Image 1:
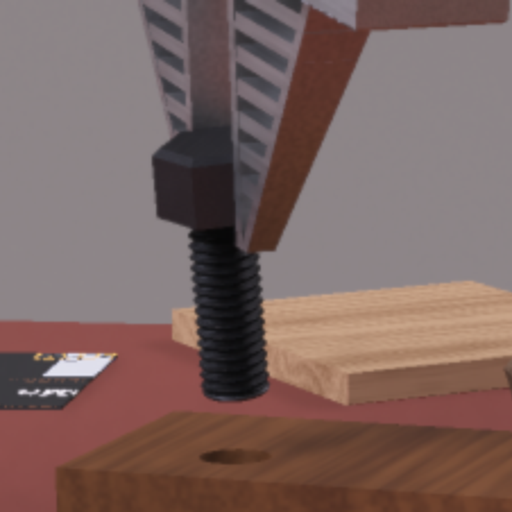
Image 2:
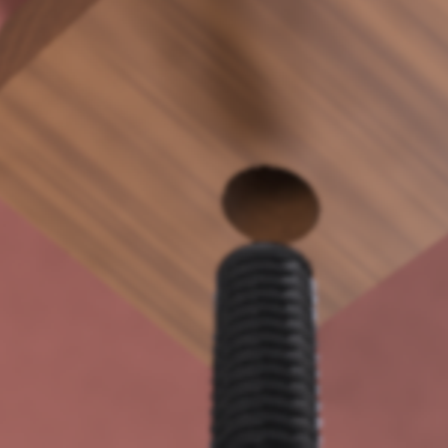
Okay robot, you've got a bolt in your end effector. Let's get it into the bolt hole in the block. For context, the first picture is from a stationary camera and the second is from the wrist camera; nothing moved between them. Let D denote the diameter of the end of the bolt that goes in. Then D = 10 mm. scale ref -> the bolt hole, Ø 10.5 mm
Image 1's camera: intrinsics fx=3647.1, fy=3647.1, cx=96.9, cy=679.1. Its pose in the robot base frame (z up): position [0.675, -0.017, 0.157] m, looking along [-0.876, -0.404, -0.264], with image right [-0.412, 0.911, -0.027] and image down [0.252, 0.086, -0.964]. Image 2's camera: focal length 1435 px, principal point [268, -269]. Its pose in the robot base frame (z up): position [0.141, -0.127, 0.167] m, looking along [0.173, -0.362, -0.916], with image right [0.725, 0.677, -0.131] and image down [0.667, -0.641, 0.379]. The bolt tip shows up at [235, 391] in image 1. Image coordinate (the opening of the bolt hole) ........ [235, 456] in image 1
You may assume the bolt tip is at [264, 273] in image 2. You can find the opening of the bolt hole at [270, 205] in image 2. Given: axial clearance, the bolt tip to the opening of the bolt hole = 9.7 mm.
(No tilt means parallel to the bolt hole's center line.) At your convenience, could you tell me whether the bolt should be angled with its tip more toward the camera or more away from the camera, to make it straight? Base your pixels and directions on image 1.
Toward

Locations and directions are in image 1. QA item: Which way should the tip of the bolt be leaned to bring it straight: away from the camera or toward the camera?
The tip should be leaned 10° toward the camera.

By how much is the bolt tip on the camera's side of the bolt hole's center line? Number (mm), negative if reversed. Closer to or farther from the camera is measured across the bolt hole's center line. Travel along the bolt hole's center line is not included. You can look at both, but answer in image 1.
+0.7

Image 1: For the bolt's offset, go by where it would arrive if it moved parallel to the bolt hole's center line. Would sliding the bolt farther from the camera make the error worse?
No

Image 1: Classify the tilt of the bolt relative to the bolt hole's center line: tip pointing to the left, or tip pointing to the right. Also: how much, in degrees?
4 degrees right

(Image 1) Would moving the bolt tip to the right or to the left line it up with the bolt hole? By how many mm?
0.3 mm left
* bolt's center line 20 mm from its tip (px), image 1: [224, 257]
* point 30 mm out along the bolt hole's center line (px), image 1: [231, 248]
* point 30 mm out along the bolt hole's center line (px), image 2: [224, 445]
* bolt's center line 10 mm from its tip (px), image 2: [265, 362]
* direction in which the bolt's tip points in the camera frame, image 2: [0.00, -0.49, 0.87]
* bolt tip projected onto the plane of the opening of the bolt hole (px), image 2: [277, 206]
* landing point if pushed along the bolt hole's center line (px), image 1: [237, 457]

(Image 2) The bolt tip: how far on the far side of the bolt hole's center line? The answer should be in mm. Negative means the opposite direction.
-0.1
